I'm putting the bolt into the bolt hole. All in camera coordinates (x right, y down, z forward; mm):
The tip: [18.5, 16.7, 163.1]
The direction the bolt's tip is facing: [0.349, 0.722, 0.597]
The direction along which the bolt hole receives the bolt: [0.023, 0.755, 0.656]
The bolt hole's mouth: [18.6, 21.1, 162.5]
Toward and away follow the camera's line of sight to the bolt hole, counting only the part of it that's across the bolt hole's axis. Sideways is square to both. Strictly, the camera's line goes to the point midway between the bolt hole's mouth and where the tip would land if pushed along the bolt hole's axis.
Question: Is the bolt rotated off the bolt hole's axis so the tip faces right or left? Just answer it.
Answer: right

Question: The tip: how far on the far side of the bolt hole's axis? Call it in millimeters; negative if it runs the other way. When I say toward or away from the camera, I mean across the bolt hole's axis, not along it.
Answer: 3

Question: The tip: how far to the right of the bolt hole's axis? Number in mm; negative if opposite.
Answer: -1
